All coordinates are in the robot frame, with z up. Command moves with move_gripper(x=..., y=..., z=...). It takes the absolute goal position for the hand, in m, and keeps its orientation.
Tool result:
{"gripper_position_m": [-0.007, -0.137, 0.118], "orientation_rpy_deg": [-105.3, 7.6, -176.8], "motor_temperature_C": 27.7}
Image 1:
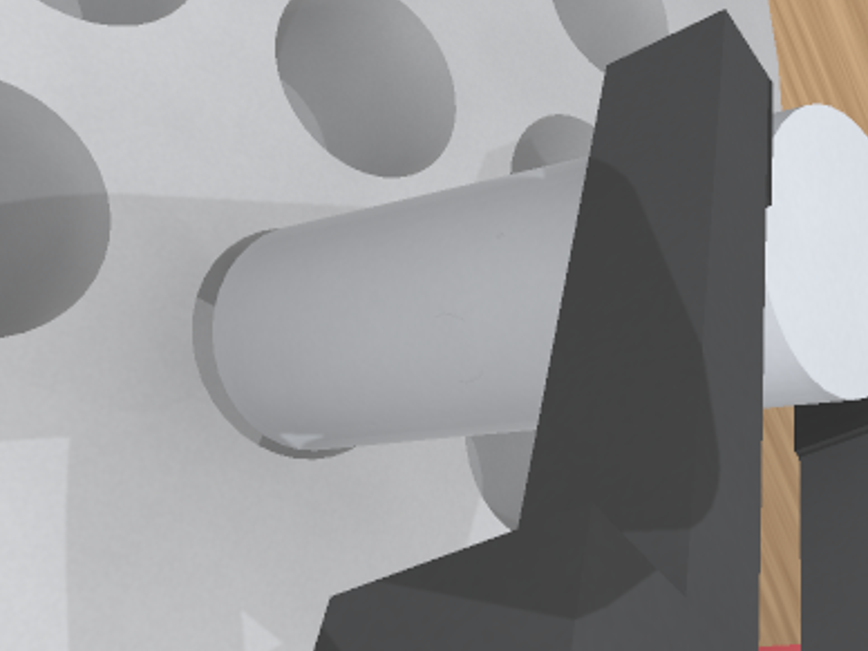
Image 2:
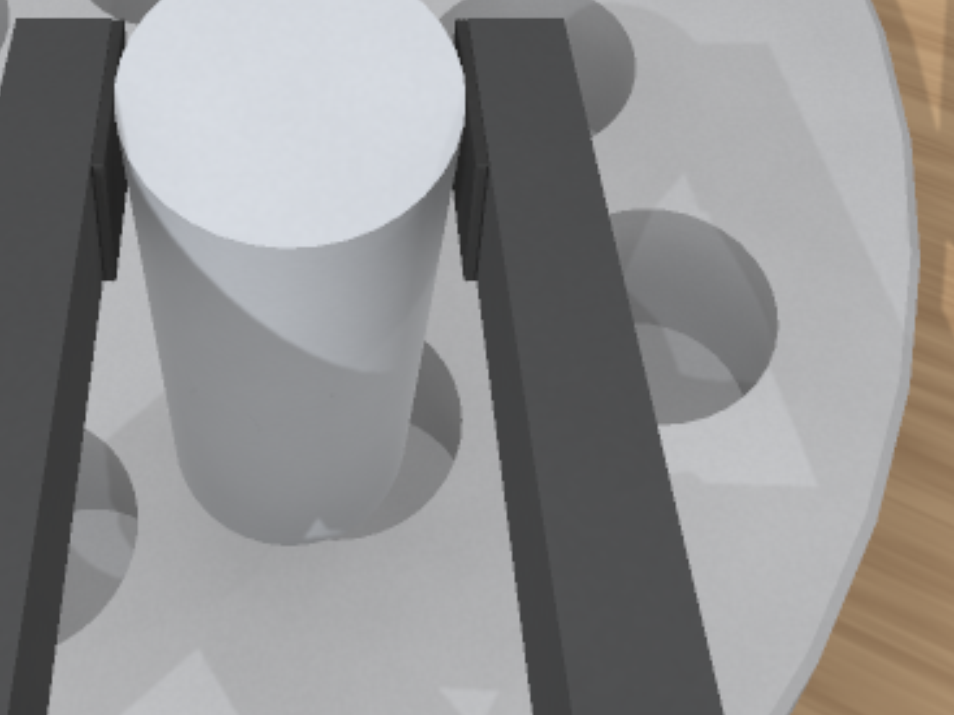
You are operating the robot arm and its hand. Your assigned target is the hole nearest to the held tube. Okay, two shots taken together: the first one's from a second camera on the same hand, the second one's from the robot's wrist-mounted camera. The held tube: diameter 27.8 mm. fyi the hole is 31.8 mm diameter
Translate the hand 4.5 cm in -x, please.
move_gripper(x=-0.052, y=-0.137, z=0.118)
